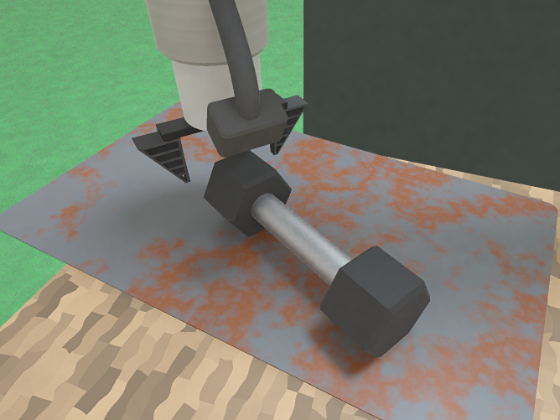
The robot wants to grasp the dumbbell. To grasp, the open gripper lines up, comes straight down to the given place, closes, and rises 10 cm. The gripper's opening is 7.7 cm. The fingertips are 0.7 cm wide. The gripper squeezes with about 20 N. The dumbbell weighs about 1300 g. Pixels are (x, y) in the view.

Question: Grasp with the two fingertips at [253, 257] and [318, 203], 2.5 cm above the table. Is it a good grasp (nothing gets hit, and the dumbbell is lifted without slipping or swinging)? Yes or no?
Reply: No
